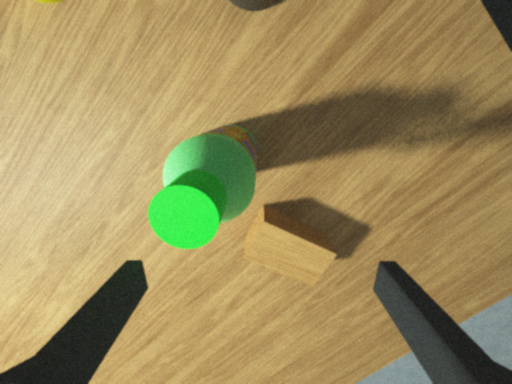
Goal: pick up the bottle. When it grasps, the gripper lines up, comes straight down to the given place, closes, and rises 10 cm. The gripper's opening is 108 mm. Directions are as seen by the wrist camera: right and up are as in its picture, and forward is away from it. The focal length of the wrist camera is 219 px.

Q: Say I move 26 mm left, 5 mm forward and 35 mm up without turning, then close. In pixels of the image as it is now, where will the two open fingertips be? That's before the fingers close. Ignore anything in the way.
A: (99, 200) and (317, 200)

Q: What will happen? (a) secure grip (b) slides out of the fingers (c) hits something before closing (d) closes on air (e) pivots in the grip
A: a

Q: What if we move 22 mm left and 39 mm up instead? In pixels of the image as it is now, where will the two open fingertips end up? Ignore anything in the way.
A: (99, 192) and (329, 191)

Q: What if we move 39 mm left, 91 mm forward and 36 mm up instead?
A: (153, 195) and (275, 195)

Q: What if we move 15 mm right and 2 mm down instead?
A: (177, 280) and (408, 281)

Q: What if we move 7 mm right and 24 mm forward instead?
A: (177, 259) and (364, 260)
